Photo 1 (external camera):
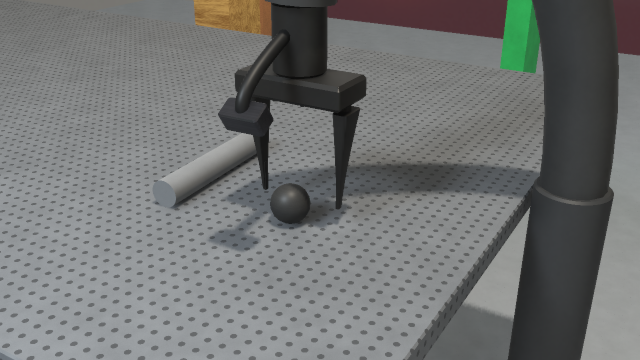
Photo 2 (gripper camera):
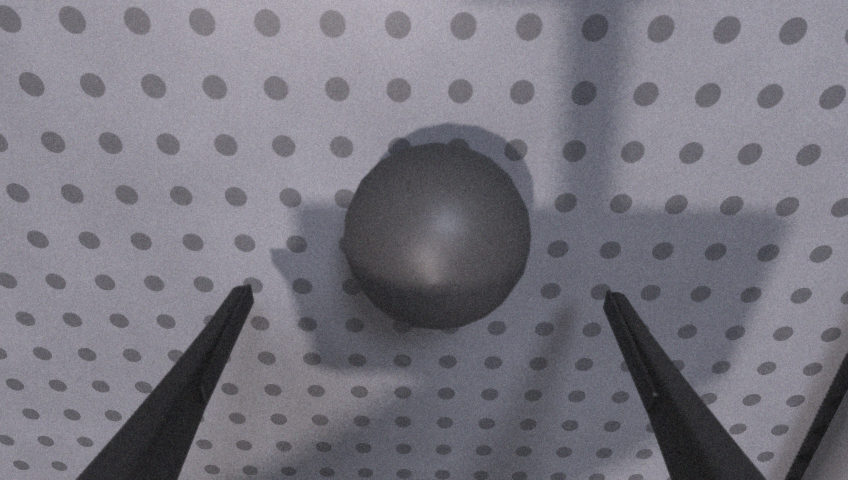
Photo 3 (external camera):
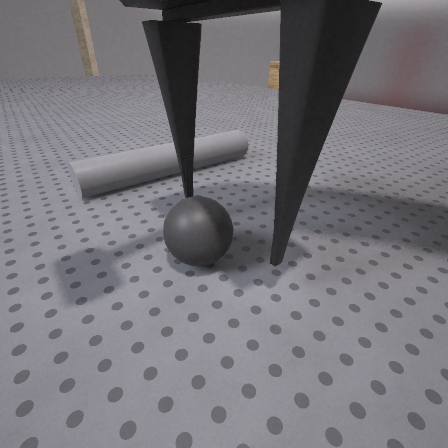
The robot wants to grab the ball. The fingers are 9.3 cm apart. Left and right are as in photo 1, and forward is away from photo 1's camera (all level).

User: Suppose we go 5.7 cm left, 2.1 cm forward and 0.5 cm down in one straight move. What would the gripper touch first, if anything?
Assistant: The ball
